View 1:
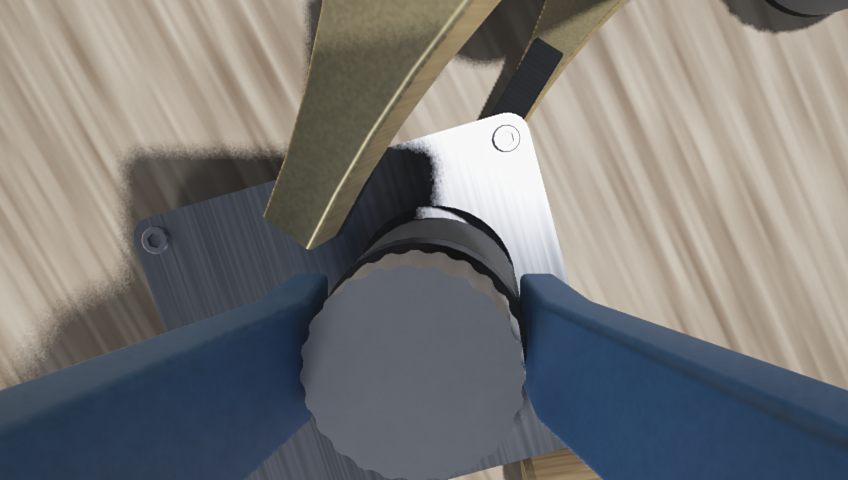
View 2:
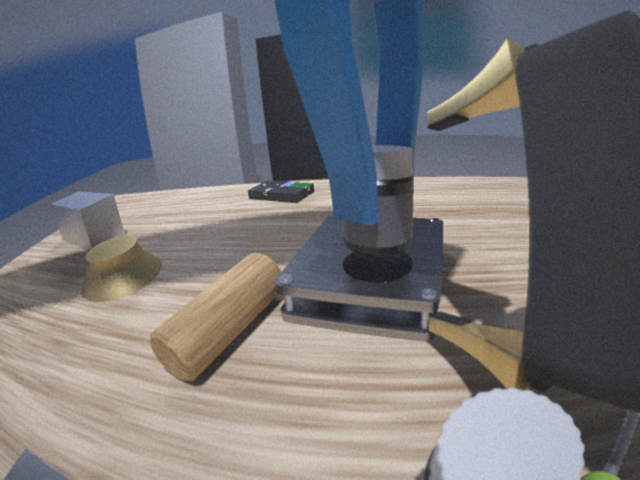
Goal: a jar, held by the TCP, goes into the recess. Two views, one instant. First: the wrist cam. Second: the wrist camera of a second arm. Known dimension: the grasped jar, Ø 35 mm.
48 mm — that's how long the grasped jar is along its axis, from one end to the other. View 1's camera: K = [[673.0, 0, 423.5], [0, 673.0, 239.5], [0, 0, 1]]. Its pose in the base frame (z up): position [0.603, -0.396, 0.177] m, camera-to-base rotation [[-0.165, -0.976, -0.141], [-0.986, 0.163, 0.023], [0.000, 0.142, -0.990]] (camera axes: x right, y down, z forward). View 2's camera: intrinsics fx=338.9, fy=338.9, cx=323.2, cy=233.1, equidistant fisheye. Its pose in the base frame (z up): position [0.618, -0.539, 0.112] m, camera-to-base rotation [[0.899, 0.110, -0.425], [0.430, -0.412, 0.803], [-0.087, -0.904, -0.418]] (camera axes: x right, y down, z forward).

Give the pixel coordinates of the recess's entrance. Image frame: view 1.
[435, 285]

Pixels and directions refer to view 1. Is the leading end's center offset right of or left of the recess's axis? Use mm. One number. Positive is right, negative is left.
0.1

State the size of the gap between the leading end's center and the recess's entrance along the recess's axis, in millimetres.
11.0 mm

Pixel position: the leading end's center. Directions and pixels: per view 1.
[436, 296]

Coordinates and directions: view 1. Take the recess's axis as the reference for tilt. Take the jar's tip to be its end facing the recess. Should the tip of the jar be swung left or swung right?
It should be swung left.

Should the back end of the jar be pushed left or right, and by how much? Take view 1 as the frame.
Right, 6°

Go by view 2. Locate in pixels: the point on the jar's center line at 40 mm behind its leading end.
[377, 165]

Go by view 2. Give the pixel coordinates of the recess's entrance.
[377, 263]

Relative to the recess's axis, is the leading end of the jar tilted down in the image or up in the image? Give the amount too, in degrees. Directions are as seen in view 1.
Up, 1°

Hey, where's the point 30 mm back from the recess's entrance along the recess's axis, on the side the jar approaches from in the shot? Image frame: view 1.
[438, 318]

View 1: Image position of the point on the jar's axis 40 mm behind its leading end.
[416, 357]

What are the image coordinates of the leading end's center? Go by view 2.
[377, 244]

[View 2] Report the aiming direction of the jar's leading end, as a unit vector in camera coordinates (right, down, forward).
[0.05, 0.94, 0.33]

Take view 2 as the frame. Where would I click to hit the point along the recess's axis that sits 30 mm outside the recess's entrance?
[376, 209]

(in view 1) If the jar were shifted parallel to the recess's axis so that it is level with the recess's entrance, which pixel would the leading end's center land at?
[435, 285]

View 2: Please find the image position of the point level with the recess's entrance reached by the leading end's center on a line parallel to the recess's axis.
[377, 263]
